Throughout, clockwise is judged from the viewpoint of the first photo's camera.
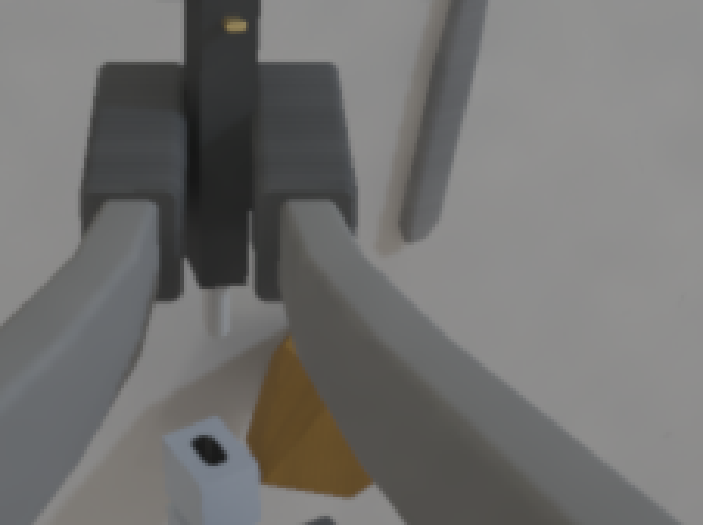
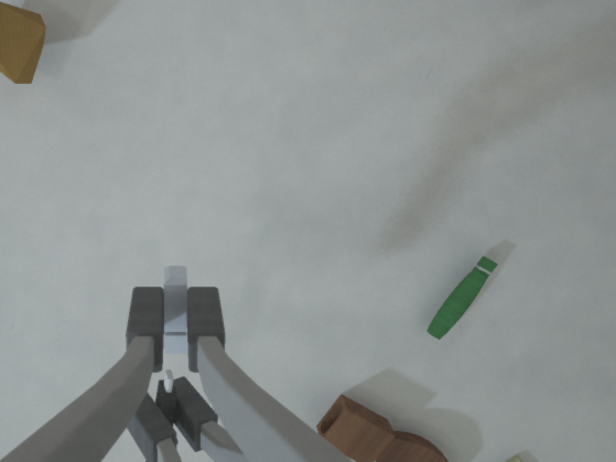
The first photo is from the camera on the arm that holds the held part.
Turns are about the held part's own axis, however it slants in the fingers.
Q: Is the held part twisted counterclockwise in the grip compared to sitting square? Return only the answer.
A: Yes
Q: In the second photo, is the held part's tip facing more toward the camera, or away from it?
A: Toward
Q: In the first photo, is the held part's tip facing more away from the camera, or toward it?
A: Away
